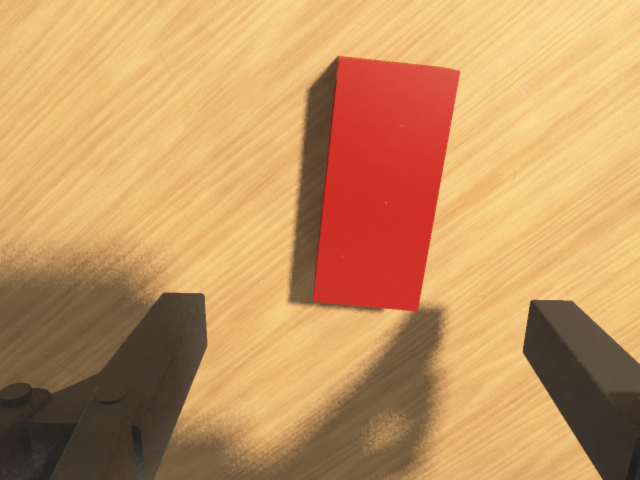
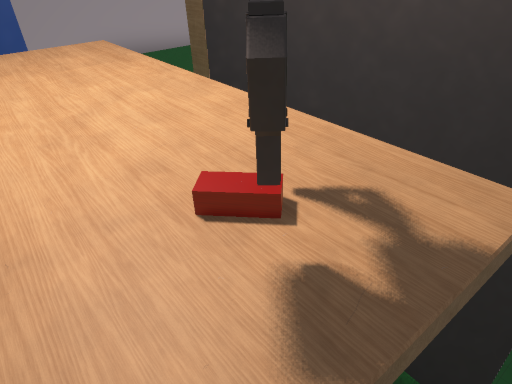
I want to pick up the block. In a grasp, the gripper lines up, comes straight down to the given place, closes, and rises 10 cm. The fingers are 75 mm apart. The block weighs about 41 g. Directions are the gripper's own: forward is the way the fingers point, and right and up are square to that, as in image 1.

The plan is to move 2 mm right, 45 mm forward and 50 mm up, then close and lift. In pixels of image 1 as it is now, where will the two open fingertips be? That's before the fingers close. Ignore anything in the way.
(235, 88) and (502, 92)

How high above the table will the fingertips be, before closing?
7 mm

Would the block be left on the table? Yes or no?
No
